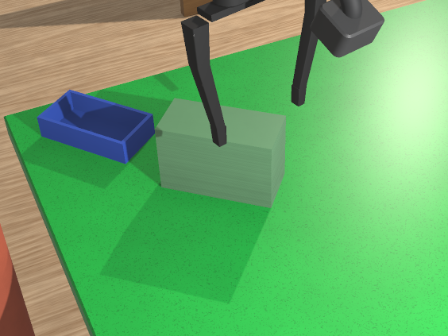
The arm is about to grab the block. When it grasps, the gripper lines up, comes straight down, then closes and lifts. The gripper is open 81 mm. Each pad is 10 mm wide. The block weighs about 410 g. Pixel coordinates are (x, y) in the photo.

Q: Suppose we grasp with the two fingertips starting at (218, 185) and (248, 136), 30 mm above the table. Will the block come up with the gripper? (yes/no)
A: yes
